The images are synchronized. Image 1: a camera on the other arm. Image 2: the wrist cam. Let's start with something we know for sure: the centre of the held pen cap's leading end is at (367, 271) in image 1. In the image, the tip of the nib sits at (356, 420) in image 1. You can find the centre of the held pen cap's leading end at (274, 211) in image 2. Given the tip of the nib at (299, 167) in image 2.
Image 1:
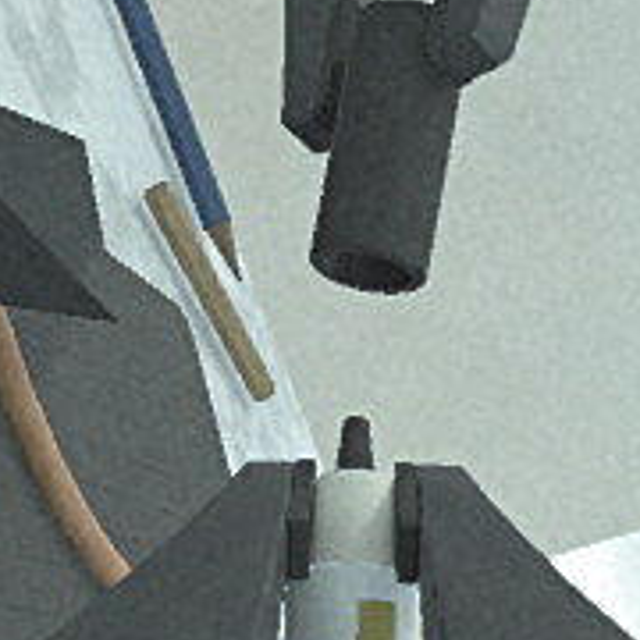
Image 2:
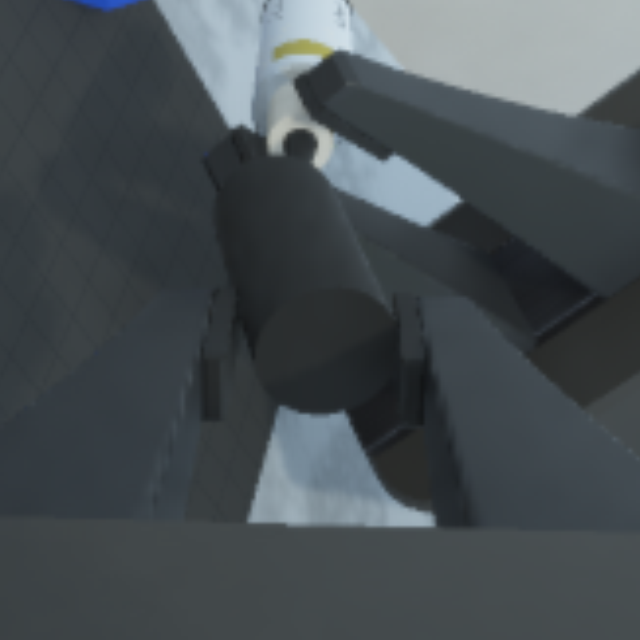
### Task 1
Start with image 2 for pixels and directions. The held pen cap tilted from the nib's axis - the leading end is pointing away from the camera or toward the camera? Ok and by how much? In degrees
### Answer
away, 1 degree

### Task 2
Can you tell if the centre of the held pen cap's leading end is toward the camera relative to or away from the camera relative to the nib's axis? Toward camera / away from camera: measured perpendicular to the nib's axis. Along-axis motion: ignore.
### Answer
toward

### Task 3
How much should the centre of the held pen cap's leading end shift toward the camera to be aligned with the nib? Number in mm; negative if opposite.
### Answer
-4.1

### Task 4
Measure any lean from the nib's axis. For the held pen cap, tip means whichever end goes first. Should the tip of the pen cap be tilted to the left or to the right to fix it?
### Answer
The tip should be tilted to the right.

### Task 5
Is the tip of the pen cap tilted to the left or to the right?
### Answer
The tip is tilted to the left.

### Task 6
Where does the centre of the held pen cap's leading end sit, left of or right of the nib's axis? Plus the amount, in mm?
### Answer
left, 2.7 mm

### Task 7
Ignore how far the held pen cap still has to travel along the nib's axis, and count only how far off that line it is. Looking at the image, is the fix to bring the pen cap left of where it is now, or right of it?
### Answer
The fix is to bring it right.

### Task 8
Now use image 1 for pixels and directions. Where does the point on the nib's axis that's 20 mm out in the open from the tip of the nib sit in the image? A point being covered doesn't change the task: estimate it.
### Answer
(359, 268)

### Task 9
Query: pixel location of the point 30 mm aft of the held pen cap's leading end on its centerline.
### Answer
(408, 54)

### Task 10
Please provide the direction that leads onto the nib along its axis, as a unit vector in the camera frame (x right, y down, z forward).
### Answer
[-0.01, 0.96, -0.30]

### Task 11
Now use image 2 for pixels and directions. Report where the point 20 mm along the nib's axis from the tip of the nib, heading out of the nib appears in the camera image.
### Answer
(295, 235)

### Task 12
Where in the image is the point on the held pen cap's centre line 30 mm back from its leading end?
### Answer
(322, 336)

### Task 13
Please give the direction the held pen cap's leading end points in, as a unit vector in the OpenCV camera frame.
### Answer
[-0.20, -0.51, 0.83]

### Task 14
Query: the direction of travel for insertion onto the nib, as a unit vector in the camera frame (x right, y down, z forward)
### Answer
[0.00, -0.53, 0.85]

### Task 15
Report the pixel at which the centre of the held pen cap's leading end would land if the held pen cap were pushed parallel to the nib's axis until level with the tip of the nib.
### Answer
(280, 138)

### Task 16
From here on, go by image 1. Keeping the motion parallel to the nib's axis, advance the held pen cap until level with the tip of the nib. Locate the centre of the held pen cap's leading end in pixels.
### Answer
(363, 436)
